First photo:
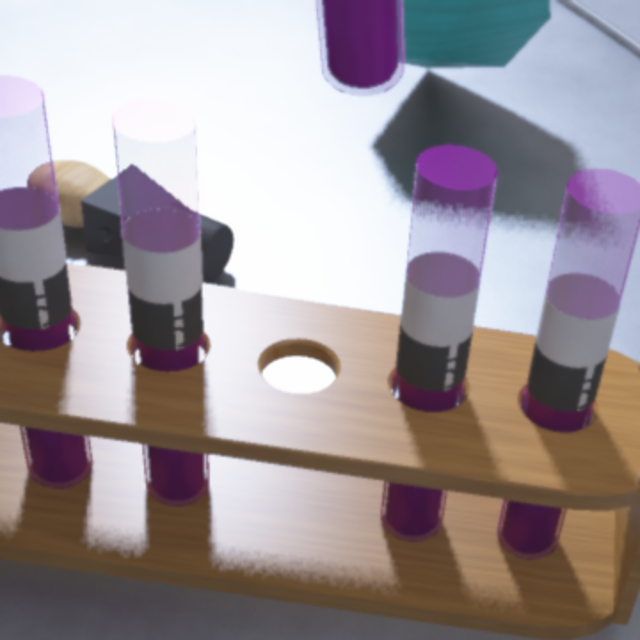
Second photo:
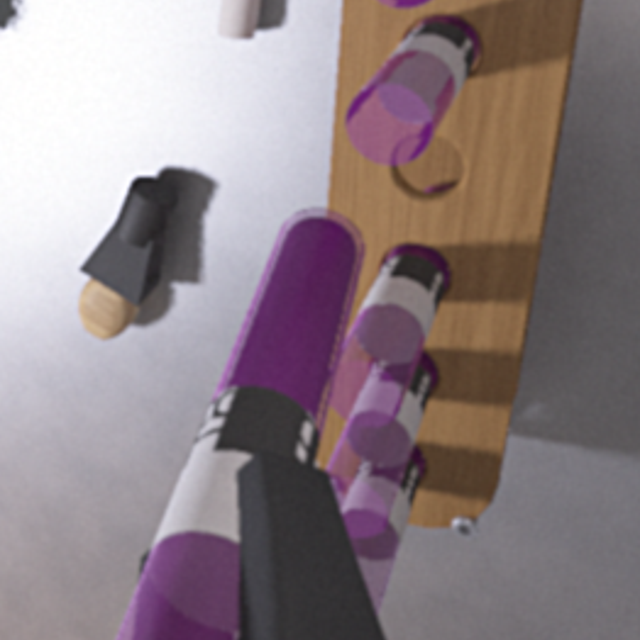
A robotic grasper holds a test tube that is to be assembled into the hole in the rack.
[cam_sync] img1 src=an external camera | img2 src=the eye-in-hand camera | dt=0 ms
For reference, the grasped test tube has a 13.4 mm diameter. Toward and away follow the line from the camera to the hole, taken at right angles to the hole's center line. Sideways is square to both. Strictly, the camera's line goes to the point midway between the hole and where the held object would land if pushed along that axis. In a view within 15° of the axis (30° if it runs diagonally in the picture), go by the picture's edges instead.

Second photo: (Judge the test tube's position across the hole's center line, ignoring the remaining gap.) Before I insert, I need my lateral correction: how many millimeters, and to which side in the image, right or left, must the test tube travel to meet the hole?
9 mm, right

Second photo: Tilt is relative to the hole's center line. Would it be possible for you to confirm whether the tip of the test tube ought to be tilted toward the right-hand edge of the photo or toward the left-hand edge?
It ought to be tilted toward the right-hand edge.

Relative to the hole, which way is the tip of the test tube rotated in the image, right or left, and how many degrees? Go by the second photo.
Left, 9 degrees

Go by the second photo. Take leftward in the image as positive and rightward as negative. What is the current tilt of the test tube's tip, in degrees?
9°

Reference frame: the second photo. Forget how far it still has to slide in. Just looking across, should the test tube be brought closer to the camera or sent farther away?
farther away

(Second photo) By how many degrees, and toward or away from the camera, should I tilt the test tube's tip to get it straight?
2 degrees, away from the camera.

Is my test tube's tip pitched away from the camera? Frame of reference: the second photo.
No.

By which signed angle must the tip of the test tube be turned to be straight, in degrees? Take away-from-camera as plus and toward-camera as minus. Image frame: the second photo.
+2°
